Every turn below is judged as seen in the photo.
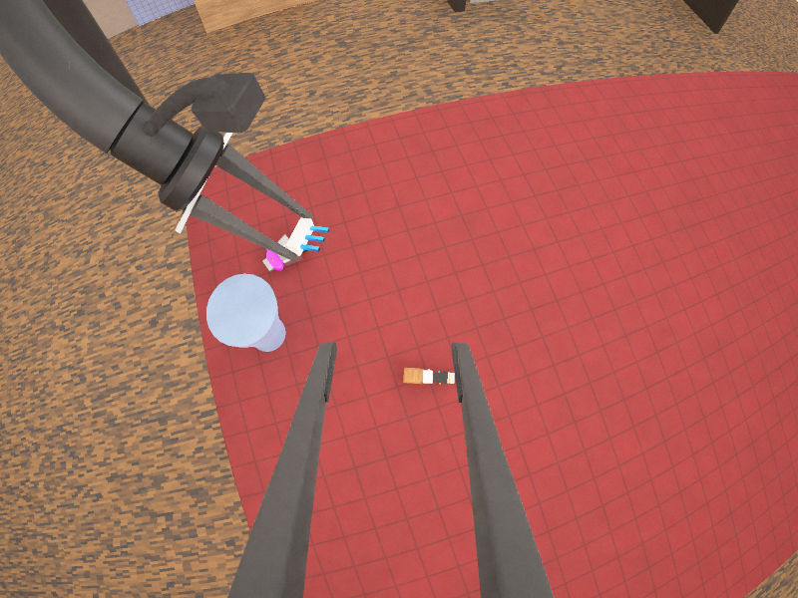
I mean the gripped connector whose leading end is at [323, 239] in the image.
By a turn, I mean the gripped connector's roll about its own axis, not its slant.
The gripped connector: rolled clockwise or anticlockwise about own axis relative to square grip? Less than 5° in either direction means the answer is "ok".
Clockwise
